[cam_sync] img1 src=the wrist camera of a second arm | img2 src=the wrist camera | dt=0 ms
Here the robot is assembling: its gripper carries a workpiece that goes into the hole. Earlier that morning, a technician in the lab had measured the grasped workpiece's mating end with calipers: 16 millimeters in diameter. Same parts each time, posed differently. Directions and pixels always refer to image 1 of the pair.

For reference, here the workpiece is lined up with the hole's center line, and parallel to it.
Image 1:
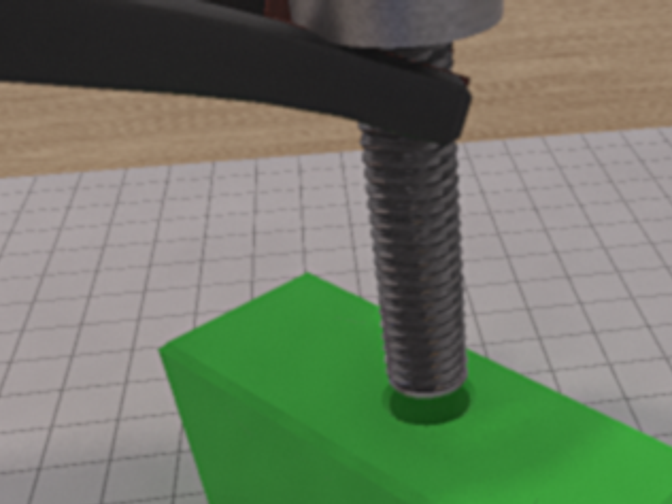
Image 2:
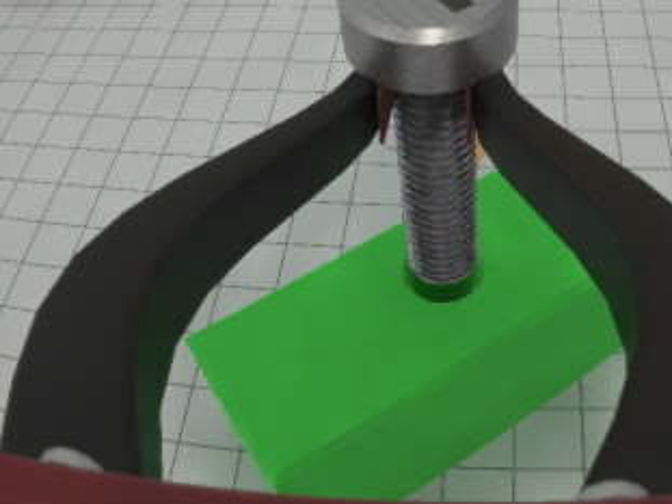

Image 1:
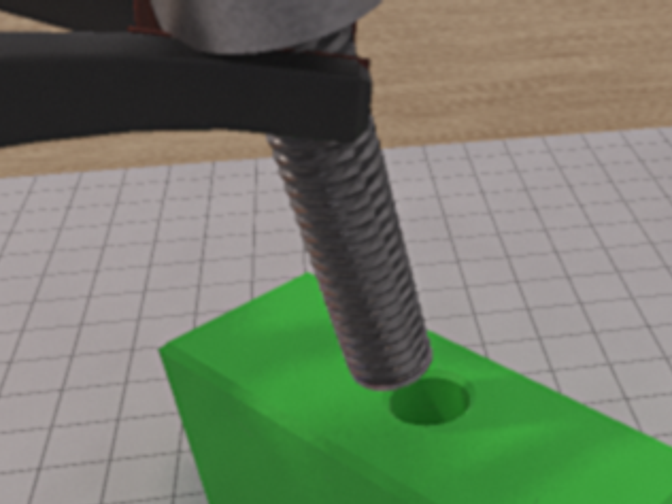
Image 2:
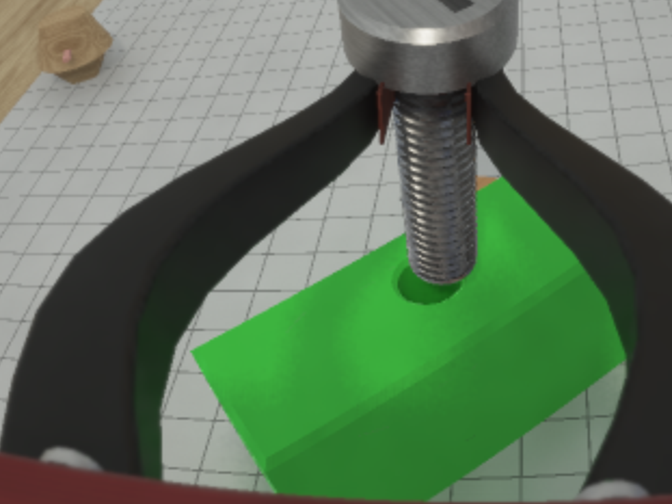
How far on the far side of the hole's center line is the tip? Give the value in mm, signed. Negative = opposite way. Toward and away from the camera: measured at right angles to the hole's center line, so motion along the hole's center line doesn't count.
-6.1

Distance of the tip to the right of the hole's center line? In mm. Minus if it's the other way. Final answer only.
-6.6

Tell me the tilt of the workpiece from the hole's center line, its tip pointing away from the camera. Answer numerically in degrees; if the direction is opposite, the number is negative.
+8

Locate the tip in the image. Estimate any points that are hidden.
(391, 363)

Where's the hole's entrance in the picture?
(429, 396)

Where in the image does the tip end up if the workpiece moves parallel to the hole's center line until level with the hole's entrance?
(397, 417)
